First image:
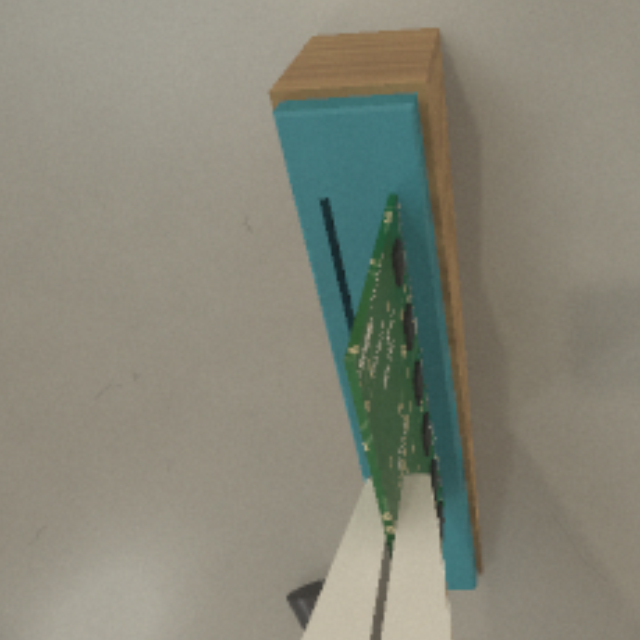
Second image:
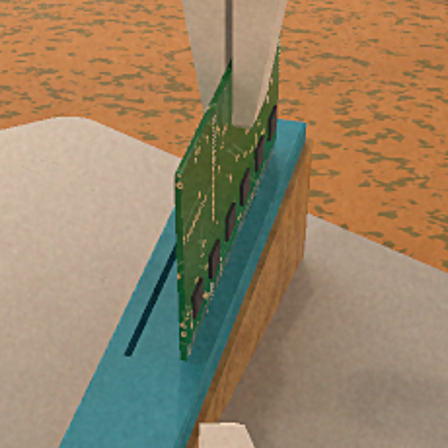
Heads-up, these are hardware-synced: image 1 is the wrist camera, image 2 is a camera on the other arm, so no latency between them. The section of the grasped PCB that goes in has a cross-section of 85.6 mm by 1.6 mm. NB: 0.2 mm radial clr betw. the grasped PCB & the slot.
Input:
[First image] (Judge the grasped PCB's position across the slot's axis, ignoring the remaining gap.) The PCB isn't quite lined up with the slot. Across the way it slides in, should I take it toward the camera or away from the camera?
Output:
away
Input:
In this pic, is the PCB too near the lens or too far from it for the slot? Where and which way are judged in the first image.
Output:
Too near
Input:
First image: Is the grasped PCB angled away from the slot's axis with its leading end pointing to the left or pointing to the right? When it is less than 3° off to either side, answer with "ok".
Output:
ok
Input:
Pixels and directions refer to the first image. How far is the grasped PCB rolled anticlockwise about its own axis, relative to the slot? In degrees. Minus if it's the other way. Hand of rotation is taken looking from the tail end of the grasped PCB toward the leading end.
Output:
0
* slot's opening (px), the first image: x=363, y=375
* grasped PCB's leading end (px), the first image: x=421, y=373
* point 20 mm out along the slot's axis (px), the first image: x=350, y=432
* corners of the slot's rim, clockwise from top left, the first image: x=320, y=207, x=330, y=206, x=394, y=500, x=386, y=500
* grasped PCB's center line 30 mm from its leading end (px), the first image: x=409, y=462
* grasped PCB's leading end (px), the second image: x=232, y=244
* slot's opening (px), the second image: x=180, y=241
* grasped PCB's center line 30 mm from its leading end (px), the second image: x=233, y=151
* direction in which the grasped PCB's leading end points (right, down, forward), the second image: [0.11, 0.68, 0.72]
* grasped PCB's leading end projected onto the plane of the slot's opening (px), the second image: x=232, y=248
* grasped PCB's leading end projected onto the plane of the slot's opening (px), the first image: x=421, y=369
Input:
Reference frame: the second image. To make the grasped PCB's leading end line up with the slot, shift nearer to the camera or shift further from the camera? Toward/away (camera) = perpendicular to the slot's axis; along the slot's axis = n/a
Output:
further
